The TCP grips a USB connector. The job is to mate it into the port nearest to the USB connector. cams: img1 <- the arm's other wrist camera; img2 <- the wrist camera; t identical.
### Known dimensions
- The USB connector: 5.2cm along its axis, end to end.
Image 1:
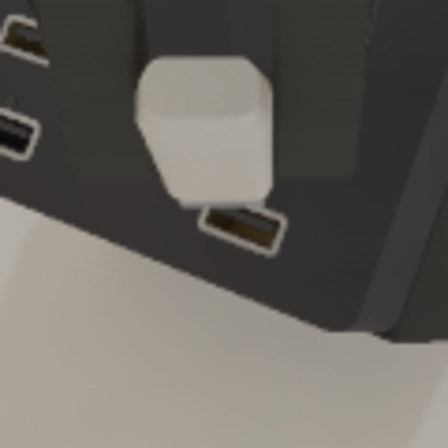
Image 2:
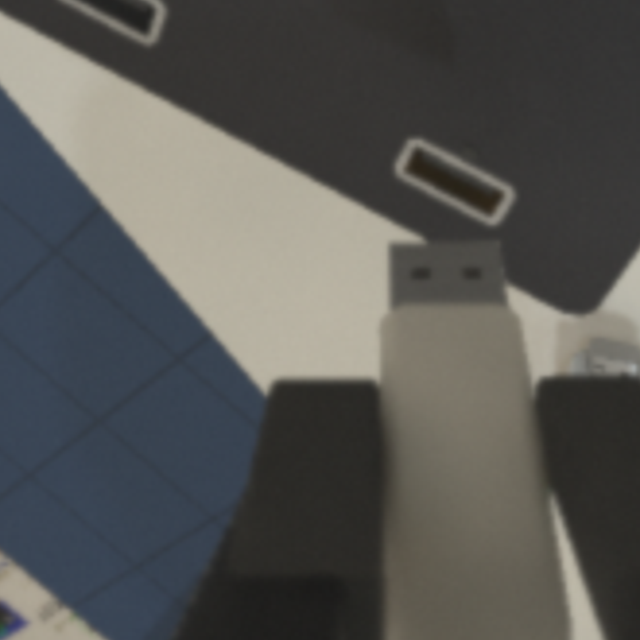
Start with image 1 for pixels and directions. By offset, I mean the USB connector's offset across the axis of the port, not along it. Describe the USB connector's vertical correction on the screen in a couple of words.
Move it down

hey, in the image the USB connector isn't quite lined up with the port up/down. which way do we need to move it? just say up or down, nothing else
down

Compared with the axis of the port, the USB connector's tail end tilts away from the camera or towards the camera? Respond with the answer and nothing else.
Towards

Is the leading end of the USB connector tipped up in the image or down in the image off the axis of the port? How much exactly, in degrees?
Down, 10°

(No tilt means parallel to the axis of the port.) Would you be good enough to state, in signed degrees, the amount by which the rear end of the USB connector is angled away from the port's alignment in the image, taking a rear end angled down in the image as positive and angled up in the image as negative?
-10°

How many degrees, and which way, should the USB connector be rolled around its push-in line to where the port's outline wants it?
22° clockwise.

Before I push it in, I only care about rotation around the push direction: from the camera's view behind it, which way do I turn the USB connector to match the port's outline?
Clockwise

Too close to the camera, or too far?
Too close.

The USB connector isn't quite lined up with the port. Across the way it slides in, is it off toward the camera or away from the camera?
toward

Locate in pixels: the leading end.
(223, 192)

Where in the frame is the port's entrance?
(242, 223)

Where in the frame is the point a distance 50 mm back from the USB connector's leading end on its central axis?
(201, 93)

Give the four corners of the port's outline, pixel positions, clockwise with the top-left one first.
(213, 196), (281, 221), (271, 250), (203, 224)

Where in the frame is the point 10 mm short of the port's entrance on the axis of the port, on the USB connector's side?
(218, 217)

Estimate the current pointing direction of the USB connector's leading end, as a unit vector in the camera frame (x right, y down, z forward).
[0.00, 0.26, 0.96]

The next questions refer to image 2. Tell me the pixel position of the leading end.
(443, 257)

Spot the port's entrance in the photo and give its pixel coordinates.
(454, 181)

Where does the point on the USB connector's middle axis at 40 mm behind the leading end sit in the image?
(471, 567)

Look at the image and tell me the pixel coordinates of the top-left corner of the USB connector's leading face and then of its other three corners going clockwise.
(387, 241), (499, 239), (498, 273), (387, 275)

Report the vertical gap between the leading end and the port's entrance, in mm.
16.4 mm

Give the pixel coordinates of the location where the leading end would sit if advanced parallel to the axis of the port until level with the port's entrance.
(481, 168)

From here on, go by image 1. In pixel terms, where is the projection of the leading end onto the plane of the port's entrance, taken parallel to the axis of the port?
(262, 204)

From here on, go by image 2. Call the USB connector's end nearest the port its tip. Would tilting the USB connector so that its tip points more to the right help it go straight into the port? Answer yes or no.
yes

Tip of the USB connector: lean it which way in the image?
Right
